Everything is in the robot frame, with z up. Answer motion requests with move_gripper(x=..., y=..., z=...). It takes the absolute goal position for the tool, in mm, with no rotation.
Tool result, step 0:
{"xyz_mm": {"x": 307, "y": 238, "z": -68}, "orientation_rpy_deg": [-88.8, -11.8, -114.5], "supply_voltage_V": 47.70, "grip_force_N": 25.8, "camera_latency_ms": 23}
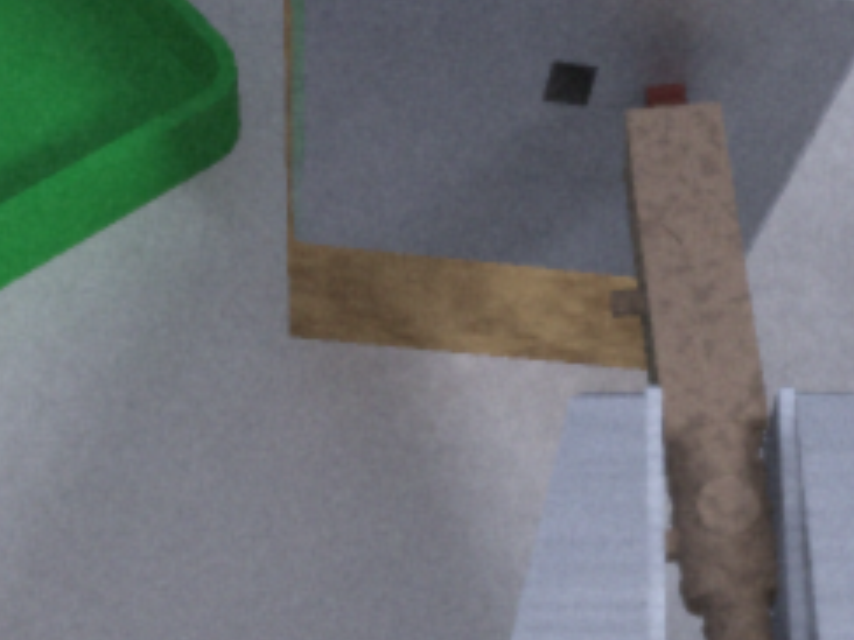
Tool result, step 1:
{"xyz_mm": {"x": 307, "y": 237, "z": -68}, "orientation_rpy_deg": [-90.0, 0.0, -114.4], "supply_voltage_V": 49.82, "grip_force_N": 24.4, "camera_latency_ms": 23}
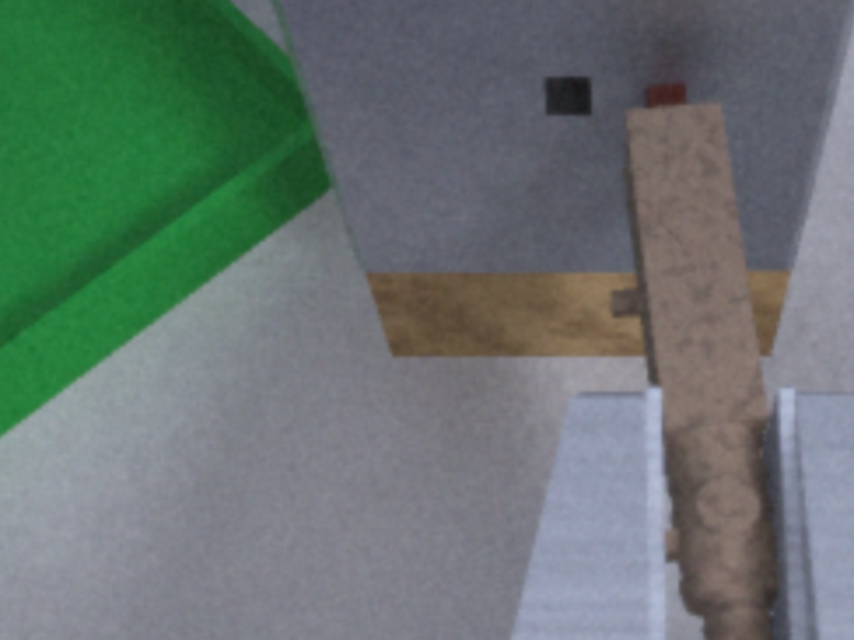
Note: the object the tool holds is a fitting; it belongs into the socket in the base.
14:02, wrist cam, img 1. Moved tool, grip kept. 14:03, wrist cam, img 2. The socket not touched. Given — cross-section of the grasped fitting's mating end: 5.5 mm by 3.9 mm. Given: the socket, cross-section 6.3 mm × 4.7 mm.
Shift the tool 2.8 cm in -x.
move_gripper(x=279, y=237, z=-68)
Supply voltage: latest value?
49.82 V
